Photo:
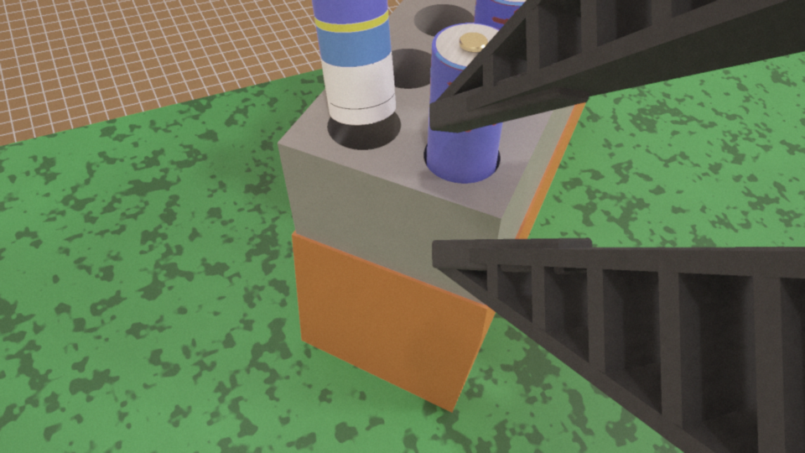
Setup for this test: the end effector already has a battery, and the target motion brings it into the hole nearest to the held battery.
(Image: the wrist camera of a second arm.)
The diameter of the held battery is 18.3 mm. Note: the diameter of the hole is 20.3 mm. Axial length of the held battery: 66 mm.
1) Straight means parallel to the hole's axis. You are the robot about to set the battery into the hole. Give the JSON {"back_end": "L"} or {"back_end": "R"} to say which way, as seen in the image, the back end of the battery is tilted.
{"back_end": "L"}
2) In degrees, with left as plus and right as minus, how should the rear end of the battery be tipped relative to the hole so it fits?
-3°
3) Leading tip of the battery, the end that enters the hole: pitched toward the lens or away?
Toward the lens
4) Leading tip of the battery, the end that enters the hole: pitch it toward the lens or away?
Away
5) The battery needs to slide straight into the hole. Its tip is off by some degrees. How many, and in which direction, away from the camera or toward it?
12 degrees, toward the camera.
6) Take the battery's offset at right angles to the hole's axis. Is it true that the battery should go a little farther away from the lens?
No
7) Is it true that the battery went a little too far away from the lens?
Yes
